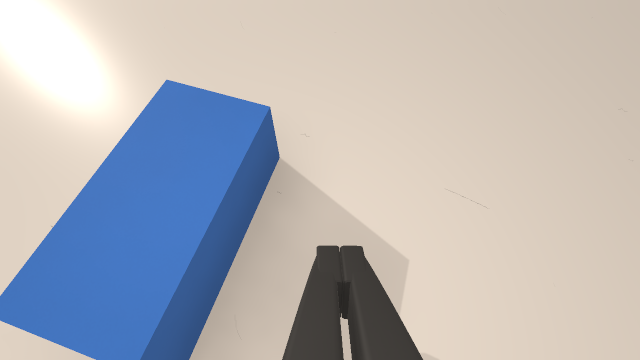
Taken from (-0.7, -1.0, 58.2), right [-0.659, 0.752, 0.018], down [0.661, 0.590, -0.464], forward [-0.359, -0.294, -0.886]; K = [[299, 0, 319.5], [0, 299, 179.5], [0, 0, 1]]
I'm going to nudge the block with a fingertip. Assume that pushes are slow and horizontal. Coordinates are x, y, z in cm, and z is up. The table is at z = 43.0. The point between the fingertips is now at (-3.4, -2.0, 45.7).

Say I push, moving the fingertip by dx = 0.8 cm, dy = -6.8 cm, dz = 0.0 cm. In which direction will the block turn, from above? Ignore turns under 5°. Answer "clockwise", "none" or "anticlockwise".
anticlockwise

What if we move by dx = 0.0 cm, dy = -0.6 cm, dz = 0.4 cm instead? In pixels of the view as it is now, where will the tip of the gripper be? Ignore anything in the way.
(327, 251)

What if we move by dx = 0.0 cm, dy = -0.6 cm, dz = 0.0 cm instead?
(327, 253)
